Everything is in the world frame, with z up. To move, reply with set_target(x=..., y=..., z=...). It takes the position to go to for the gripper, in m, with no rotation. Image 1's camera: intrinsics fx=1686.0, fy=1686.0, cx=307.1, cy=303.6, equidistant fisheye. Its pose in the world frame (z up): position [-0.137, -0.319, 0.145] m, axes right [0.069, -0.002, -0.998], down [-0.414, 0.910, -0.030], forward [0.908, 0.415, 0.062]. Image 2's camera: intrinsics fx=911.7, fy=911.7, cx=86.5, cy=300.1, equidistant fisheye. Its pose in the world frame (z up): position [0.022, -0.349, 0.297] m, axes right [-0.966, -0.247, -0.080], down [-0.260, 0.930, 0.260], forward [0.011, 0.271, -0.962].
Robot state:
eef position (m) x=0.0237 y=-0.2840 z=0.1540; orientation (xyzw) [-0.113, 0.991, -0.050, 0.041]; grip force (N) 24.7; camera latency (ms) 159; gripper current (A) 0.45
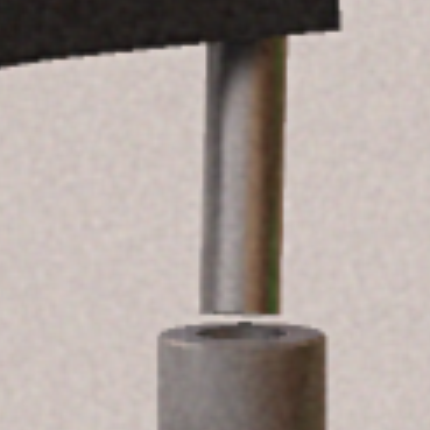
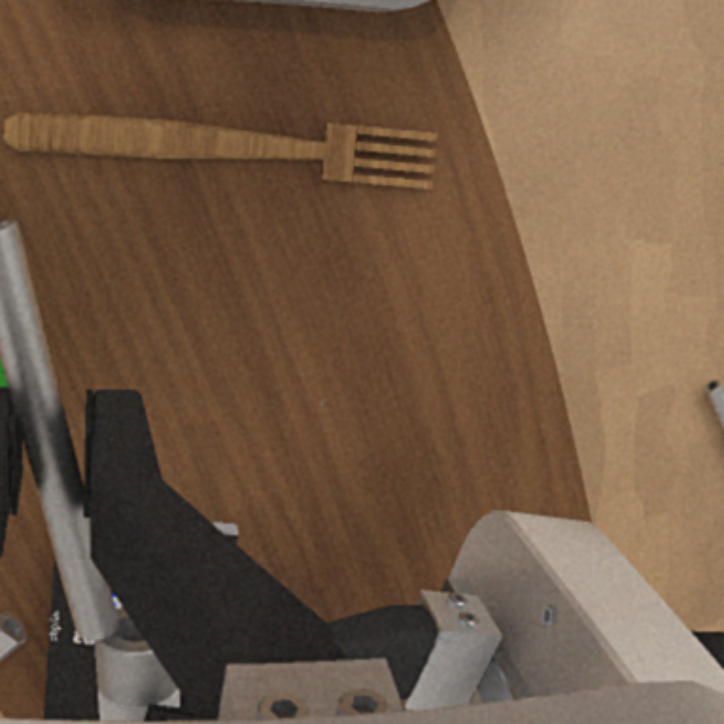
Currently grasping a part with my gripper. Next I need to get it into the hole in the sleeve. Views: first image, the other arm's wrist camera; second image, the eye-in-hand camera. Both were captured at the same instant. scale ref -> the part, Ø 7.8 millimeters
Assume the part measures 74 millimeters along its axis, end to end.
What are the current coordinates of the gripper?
x=0.0237 y=-0.2840 z=0.1540
